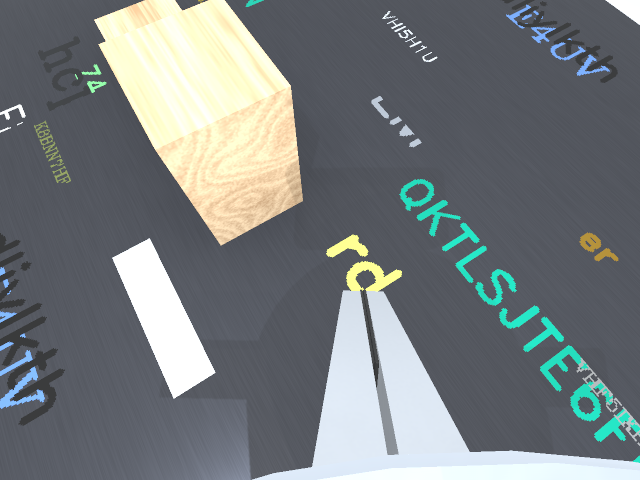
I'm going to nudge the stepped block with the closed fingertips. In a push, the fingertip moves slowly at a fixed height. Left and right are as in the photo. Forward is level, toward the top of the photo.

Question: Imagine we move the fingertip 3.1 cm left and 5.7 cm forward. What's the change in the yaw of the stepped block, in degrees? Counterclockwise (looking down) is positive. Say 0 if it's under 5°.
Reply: 7

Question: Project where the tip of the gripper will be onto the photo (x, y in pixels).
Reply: (261, 136)

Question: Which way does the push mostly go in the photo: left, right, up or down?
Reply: up

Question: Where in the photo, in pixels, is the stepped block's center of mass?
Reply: (201, 112)

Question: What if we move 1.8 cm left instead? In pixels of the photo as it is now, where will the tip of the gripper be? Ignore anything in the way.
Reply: (295, 305)

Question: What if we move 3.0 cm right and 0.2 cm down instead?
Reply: (468, 306)

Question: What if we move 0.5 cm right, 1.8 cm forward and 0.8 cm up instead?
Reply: (378, 233)
